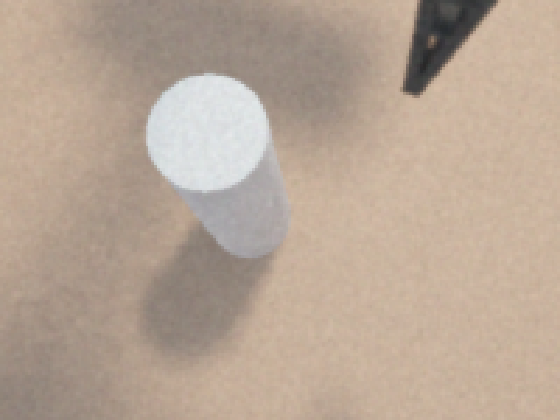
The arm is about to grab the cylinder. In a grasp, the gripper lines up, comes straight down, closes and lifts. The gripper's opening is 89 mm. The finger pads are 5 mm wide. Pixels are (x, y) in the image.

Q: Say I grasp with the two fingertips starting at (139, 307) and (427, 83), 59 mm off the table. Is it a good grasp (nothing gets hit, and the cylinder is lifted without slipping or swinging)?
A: No.
